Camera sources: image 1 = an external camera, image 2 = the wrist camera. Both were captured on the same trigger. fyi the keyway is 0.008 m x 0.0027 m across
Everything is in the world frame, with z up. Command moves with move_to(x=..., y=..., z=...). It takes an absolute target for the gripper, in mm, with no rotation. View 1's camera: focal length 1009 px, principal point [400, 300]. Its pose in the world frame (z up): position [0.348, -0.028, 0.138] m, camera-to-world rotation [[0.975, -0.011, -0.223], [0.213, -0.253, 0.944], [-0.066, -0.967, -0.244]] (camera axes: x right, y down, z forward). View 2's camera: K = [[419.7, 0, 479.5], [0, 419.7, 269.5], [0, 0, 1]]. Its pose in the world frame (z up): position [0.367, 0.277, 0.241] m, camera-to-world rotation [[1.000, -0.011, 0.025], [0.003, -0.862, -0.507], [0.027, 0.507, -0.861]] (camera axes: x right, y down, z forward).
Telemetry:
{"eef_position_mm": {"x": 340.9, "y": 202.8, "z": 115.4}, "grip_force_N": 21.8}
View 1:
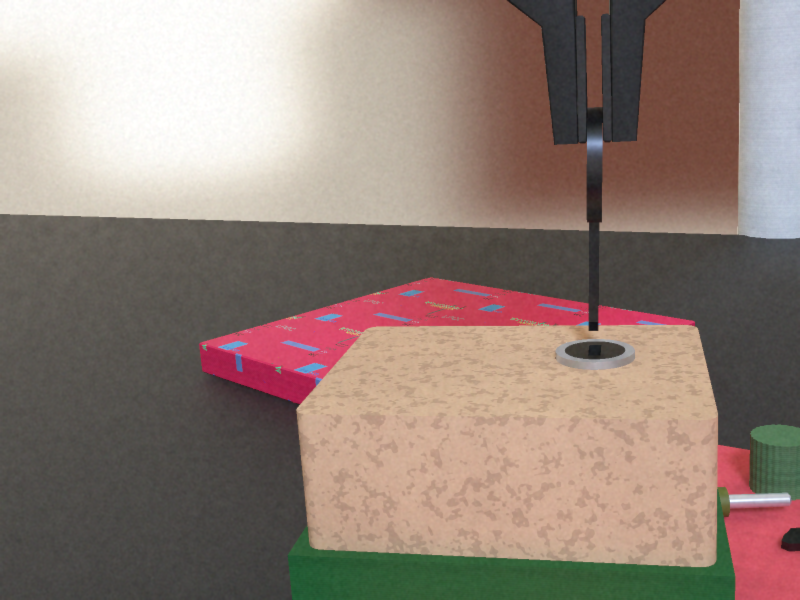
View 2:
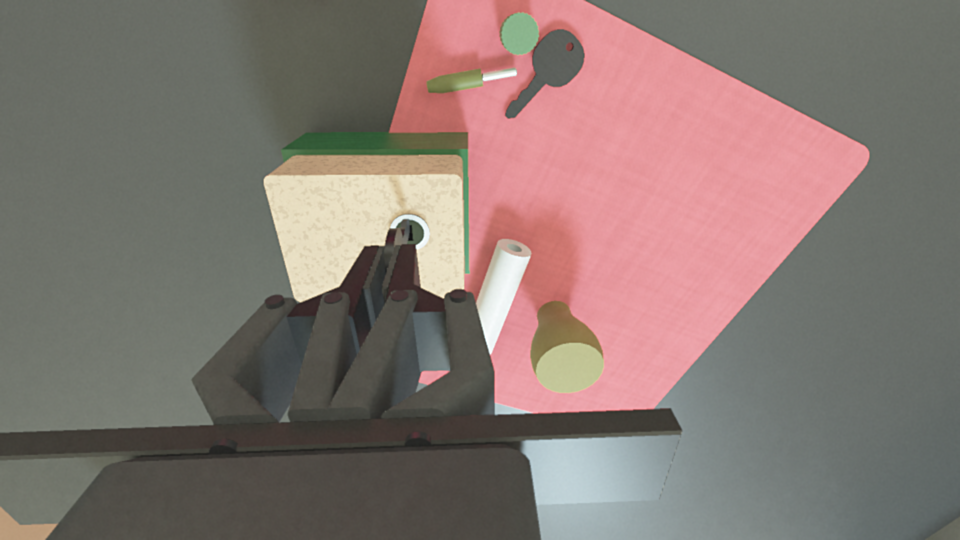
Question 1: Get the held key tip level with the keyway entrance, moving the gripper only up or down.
move_to(x=340.9, y=202.8, z=112.6)
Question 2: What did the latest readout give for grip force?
21.8 N
